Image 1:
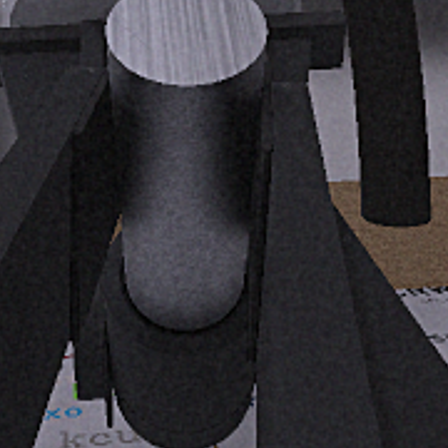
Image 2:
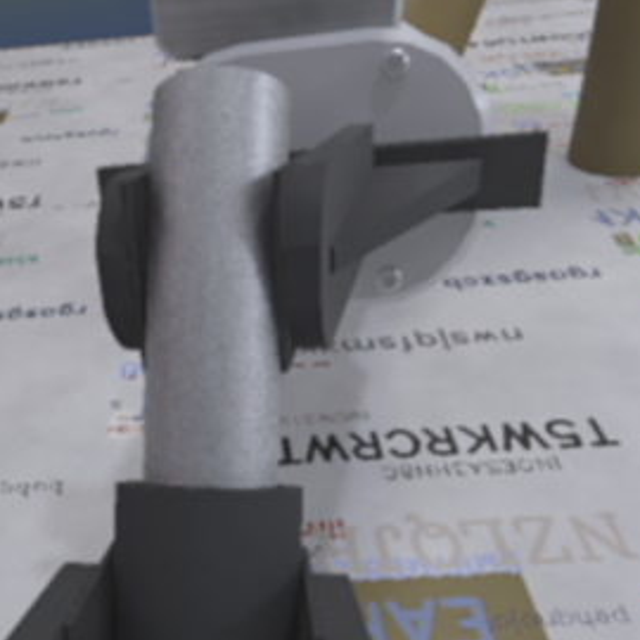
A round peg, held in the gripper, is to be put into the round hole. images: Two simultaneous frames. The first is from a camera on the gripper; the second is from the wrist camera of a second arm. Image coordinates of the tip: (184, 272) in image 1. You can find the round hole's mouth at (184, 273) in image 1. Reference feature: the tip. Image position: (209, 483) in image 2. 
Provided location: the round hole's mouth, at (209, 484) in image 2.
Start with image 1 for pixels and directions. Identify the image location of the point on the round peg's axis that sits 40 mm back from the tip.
(186, 53)

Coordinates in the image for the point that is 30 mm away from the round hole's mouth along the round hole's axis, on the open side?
(187, 122)

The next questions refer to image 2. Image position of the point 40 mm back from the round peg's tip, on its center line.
(219, 132)

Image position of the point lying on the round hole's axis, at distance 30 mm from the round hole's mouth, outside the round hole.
(216, 223)

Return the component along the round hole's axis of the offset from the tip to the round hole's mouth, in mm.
0.2 mm

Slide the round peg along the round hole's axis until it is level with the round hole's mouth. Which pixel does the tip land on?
(209, 484)

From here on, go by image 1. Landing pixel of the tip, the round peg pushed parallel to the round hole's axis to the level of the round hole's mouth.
(184, 273)
